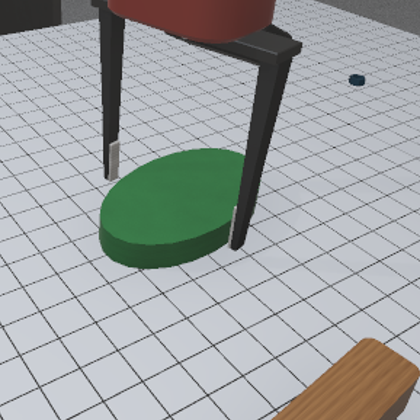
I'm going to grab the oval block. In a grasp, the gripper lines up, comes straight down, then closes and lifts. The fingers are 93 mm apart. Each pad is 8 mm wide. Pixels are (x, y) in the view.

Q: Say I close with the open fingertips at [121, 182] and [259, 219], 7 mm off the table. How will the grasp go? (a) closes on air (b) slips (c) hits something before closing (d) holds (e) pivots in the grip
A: d
